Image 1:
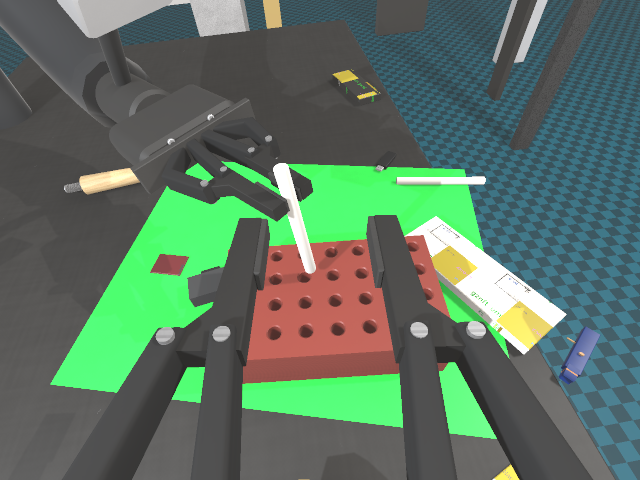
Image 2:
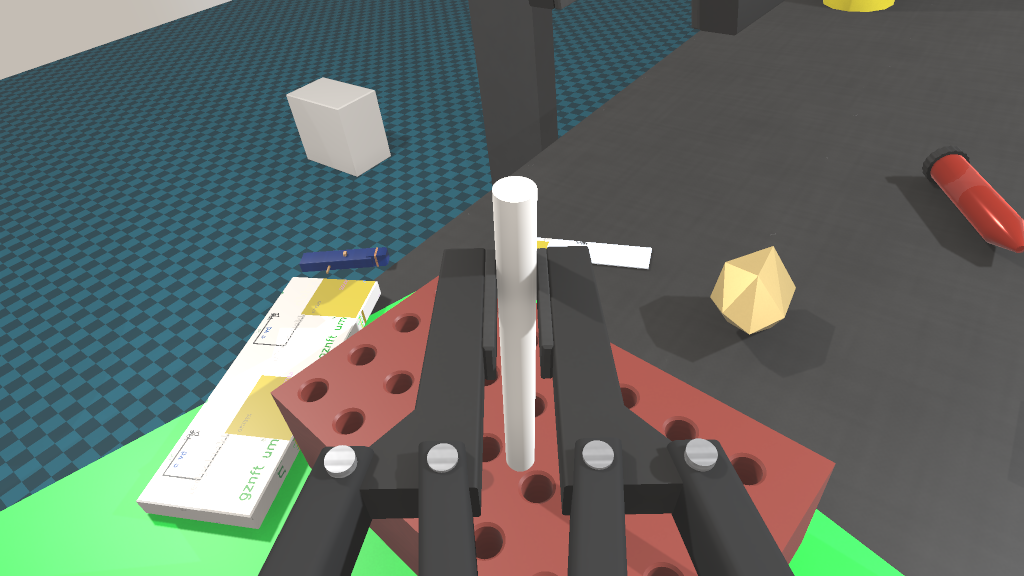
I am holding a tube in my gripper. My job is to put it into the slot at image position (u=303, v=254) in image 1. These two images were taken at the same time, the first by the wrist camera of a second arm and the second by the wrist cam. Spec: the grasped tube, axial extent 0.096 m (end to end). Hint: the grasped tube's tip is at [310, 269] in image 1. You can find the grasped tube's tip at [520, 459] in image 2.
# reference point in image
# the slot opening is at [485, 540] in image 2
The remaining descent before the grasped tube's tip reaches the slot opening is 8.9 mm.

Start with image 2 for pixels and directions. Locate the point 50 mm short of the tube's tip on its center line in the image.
[518, 349]

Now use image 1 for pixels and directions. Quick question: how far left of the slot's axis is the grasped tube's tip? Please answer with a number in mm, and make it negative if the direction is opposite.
-4

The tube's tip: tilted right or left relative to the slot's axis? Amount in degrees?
Right, 6°

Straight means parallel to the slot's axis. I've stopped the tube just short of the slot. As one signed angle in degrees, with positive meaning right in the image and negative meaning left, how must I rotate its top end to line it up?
6°

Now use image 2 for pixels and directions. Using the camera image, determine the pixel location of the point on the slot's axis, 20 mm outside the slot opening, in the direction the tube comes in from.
[476, 502]

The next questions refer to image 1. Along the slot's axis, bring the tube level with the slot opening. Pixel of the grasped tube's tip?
[311, 276]

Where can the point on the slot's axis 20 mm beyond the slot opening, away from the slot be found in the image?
[301, 238]

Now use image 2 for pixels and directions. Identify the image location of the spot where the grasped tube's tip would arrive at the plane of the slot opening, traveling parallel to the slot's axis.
[522, 477]

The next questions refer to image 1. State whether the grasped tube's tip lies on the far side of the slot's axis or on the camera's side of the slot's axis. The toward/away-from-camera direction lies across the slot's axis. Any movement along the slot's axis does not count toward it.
Camera's side

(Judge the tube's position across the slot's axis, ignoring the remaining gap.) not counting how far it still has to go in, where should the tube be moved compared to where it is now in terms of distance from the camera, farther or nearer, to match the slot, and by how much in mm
farther, 22 mm

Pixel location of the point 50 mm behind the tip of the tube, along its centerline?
[297, 225]
